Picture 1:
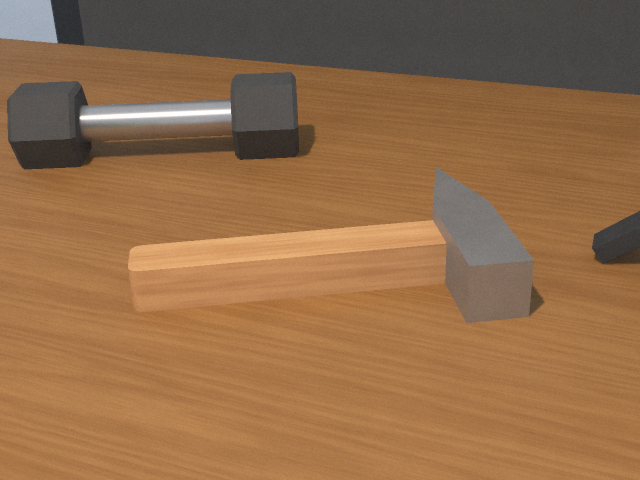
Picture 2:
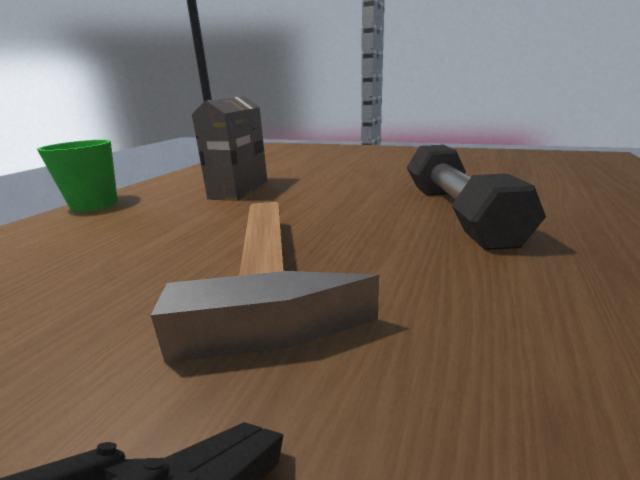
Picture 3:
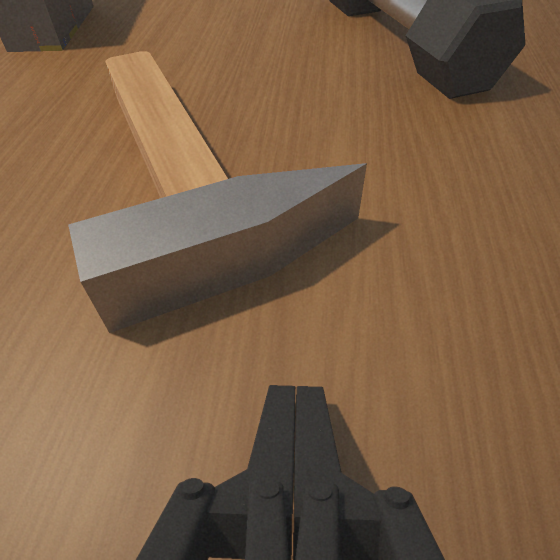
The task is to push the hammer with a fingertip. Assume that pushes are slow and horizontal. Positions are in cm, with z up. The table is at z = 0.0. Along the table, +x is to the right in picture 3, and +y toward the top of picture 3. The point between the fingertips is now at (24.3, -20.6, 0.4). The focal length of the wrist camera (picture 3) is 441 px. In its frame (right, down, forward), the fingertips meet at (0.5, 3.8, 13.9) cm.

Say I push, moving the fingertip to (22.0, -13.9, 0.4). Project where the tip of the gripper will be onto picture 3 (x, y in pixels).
(235, 250)

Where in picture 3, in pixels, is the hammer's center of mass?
(205, 229)

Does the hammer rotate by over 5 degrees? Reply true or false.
true

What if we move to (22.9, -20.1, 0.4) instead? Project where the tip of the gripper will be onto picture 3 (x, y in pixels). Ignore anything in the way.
(251, 386)

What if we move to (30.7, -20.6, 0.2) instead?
(497, 402)

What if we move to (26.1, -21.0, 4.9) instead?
(375, 331)

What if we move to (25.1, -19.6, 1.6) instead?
(321, 356)
